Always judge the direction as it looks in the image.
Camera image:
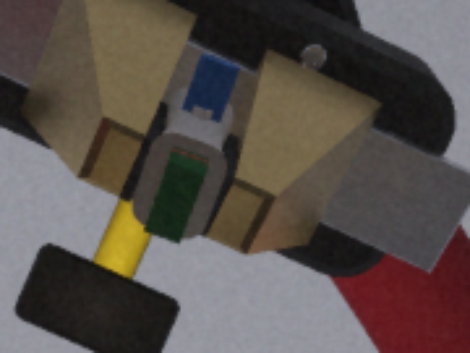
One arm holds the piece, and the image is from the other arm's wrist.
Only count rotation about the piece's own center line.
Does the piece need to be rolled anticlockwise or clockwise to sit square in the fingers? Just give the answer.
clockwise
